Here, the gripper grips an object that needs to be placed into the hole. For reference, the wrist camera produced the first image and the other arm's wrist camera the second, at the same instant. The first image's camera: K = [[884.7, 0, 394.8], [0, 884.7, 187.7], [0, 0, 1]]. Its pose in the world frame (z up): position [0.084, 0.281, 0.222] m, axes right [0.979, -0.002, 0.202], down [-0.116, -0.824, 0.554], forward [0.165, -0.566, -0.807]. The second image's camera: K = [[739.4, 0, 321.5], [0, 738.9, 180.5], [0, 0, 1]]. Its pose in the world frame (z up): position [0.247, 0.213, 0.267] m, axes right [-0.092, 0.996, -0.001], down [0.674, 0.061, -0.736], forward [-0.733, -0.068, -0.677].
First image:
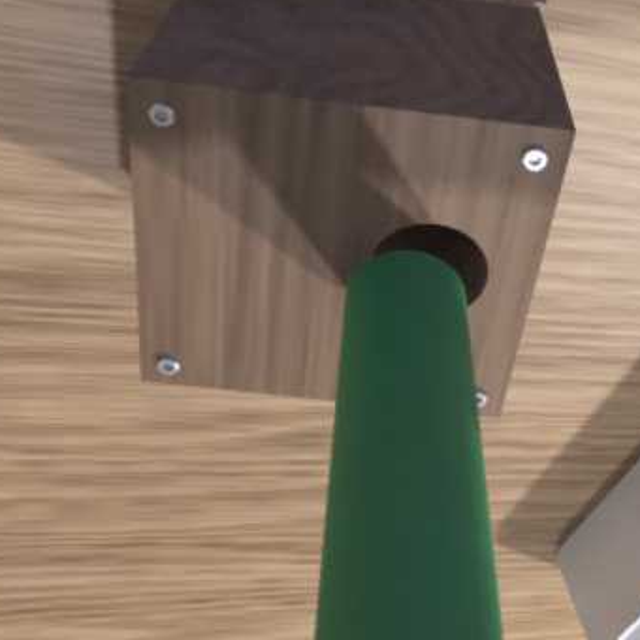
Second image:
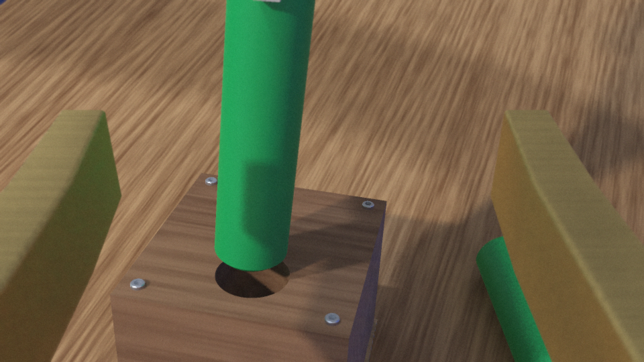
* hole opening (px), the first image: (427, 272)
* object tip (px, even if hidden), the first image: (405, 294)
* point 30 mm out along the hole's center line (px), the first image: (429, 400)
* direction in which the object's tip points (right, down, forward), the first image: [0.00, -0.48, 0.88]
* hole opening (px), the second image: (252, 274)
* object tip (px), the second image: (250, 253)
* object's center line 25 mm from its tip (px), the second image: (256, 178)
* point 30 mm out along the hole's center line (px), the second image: (252, 182)
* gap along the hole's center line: 4 mm
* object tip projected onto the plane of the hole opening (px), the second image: (250, 266)
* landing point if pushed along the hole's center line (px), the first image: (405, 278)

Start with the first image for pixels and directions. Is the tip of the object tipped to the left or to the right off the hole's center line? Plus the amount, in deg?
1° left

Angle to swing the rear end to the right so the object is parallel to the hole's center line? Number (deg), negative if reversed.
-1

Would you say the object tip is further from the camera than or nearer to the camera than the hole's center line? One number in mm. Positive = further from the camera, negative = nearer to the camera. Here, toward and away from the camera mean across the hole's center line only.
+1

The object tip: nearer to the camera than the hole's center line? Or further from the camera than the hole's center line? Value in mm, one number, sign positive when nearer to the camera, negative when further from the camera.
-1

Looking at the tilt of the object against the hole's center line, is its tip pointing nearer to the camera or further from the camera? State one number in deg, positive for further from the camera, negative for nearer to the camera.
+4

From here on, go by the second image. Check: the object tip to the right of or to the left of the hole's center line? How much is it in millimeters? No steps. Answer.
1 mm left

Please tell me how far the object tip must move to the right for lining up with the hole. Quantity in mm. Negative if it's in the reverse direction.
+1
